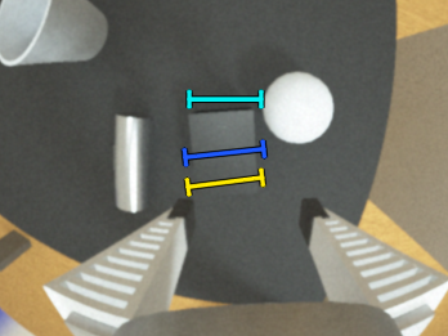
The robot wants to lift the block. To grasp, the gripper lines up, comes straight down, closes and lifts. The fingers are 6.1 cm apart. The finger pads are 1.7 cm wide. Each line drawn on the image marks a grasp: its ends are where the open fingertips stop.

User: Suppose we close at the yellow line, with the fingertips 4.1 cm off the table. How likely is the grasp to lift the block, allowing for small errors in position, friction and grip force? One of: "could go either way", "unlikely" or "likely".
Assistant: unlikely
